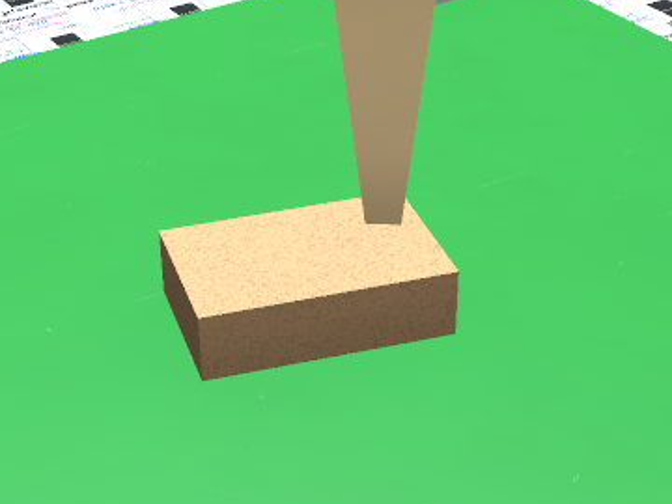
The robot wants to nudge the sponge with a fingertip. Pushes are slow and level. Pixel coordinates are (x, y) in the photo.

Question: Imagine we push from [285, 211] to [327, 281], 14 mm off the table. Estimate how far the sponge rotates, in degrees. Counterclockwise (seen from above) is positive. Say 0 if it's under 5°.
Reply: -25
